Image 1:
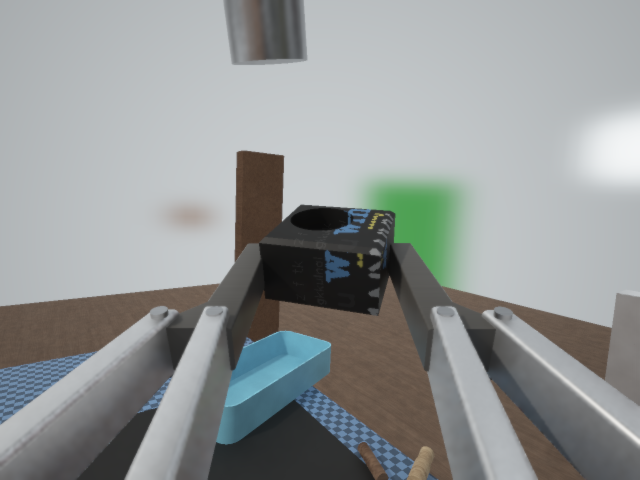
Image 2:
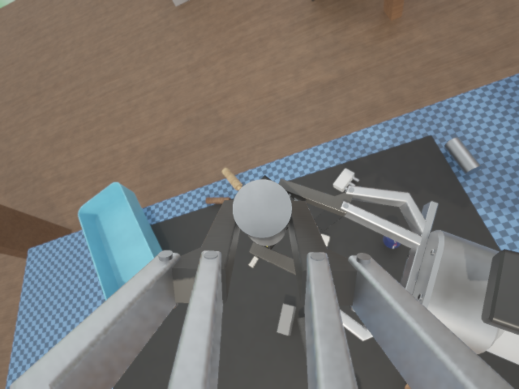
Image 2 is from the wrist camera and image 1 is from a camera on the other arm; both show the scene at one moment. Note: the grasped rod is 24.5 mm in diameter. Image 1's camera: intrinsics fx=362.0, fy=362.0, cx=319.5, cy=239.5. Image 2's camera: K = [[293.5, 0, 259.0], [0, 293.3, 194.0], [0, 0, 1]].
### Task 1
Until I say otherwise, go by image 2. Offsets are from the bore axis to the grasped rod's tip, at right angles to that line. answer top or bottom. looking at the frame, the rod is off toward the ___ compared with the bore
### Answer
bottom
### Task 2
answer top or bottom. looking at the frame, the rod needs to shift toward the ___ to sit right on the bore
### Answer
top
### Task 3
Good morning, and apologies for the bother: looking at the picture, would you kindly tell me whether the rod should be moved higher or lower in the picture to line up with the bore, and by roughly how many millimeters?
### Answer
Higher, by 18.8 mm
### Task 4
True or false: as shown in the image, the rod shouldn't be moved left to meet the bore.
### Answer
False
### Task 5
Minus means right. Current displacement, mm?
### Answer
-6.2 mm
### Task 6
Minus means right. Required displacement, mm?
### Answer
6.2 mm
